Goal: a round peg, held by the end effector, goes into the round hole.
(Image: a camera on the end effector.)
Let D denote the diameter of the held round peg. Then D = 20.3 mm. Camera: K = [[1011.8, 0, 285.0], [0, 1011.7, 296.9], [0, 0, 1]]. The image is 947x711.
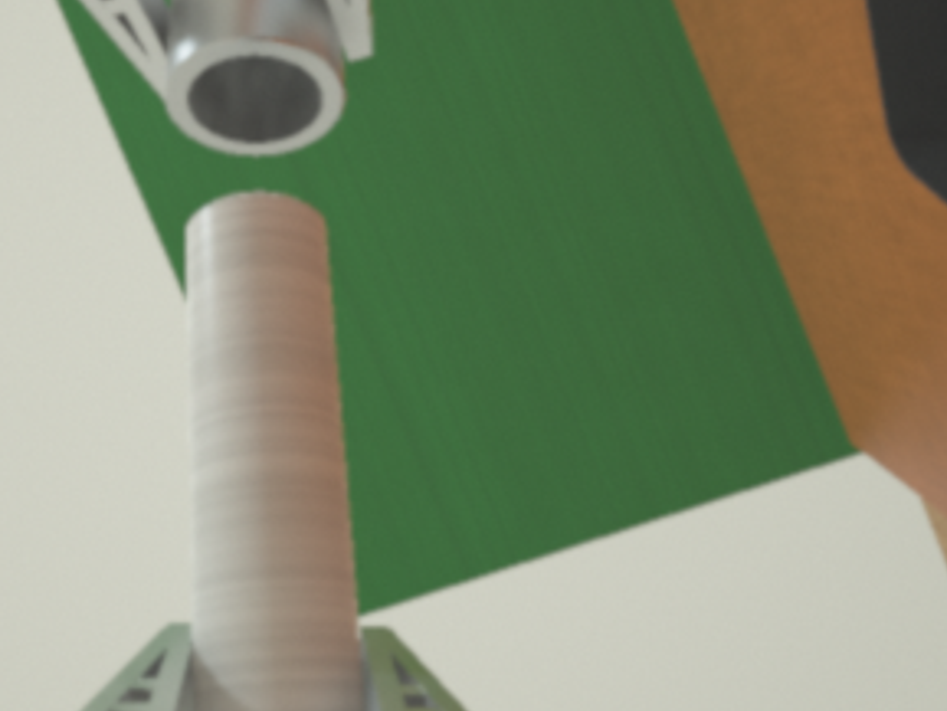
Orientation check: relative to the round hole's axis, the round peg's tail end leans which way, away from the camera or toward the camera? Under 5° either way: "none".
none
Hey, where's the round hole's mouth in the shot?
[255, 101]
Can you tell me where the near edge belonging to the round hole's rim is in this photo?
[255, 54]
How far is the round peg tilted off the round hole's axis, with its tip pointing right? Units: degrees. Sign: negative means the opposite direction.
-3
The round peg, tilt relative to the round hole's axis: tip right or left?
left
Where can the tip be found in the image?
[255, 224]
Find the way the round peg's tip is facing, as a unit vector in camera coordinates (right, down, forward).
[-0.06, -0.90, 0.44]
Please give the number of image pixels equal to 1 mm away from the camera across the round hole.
4.3
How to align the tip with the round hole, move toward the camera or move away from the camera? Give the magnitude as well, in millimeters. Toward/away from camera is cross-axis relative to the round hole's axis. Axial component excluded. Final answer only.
toward, 4 mm
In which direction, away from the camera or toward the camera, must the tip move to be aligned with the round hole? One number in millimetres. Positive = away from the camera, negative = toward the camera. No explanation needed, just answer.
-4
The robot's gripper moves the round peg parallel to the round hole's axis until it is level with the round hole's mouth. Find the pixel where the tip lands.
[255, 116]
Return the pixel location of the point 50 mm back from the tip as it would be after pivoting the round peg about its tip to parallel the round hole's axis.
[254, 569]
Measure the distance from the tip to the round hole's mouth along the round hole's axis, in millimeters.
20 mm
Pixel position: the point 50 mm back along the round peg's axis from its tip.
[272, 573]
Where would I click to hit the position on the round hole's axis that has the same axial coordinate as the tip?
[254, 211]
